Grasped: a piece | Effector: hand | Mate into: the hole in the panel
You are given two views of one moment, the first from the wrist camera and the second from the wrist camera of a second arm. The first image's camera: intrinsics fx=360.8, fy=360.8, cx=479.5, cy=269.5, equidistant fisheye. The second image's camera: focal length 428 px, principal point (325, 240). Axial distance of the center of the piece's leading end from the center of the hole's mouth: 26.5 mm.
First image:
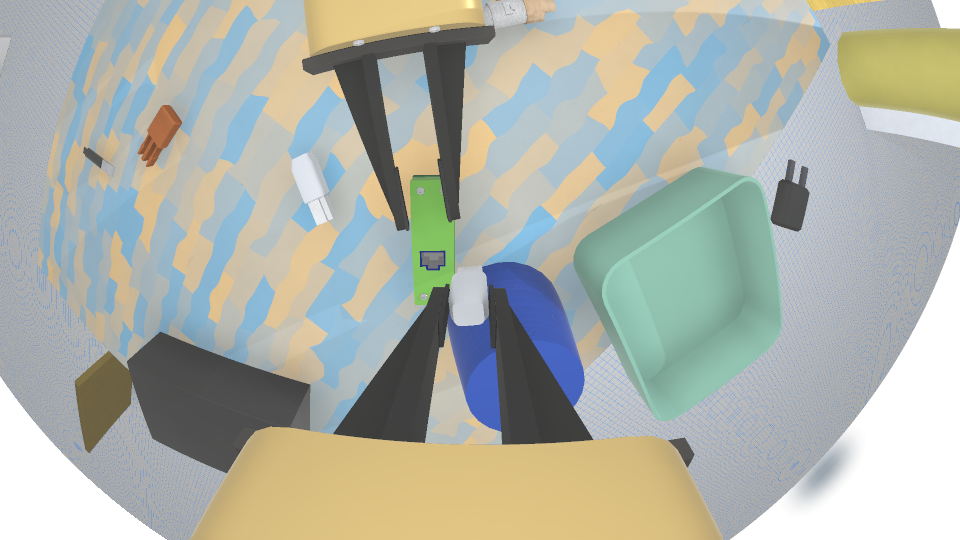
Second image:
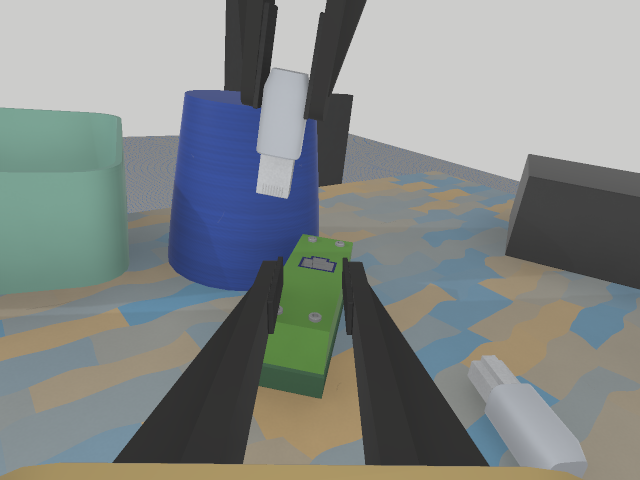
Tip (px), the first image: (470, 272)
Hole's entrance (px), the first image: (432, 258)
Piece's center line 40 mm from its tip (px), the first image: (468, 310)
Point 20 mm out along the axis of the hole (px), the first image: (430, 271)
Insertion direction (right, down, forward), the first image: [-0.08, -0.35, 0.93]
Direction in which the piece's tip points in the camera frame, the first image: [-0.01, -0.35, 0.94]
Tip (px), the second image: (273, 193)
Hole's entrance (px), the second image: (317, 264)
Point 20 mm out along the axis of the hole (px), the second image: (323, 216)
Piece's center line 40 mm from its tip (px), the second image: (289, 79)
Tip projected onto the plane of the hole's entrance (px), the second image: (268, 257)
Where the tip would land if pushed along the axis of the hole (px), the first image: (468, 255)
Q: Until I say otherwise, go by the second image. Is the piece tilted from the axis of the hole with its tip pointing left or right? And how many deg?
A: Left, 4 degrees
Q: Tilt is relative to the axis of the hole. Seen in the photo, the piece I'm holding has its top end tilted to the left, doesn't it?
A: No
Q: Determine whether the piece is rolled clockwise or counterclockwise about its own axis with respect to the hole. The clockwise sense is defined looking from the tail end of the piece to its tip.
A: Counterclockwise
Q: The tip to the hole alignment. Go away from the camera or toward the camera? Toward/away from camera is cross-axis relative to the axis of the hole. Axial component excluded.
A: Toward
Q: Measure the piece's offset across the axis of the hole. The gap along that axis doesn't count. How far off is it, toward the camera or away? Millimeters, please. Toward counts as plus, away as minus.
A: -2.0 mm
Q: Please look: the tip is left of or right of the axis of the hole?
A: Left
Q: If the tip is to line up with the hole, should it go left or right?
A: Right
